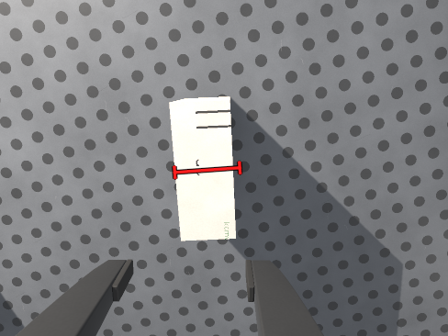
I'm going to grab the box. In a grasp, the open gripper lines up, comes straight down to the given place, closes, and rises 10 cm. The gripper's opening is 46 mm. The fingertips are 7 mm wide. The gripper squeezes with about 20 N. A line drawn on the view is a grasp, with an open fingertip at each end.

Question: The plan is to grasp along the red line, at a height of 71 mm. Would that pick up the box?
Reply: Yes.
